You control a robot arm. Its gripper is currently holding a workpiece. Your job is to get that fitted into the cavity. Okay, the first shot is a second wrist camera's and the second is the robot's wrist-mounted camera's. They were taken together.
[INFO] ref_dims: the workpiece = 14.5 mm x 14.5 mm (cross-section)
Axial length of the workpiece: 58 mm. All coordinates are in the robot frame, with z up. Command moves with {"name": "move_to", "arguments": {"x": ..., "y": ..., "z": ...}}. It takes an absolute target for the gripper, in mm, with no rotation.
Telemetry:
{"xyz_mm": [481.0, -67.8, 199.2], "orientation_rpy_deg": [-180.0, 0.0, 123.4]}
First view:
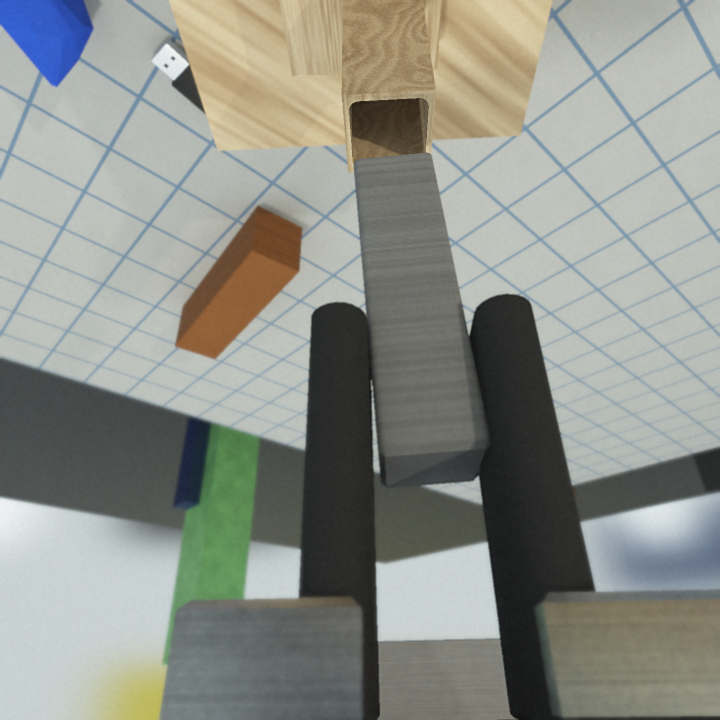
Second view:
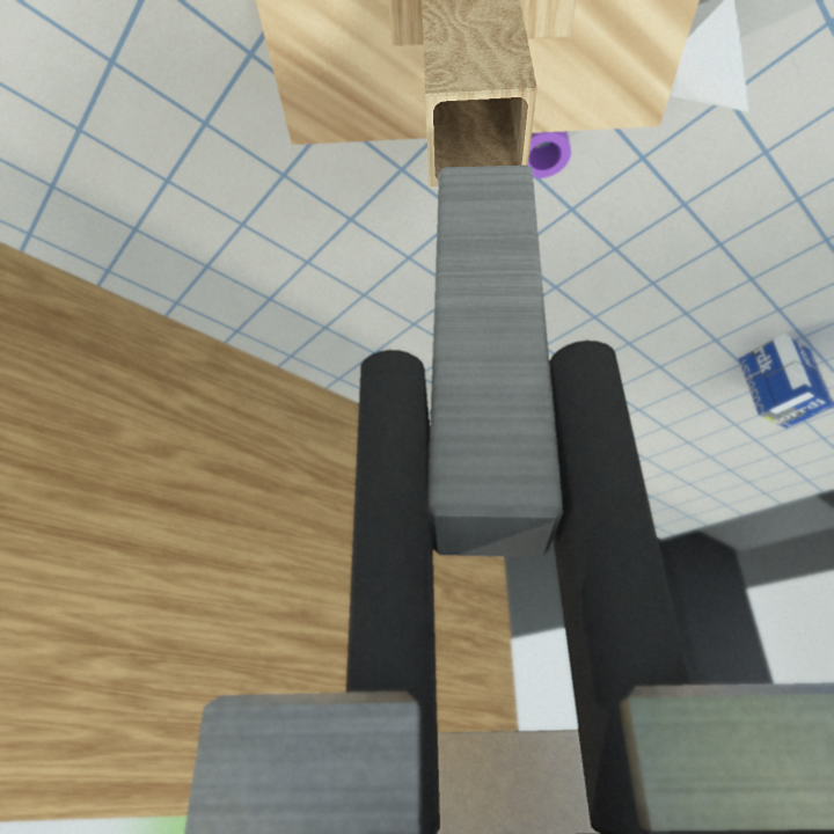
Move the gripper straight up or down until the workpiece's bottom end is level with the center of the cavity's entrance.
{"name": "move_to", "arguments": {"x": 481.0, "y": -67.8, "z": 183.9}}

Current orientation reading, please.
[-180.0, 0.0, 123.4]

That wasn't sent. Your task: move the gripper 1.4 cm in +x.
{"name": "move_to", "arguments": {"x": 495.0, "y": -67.8, "z": 199.2}}
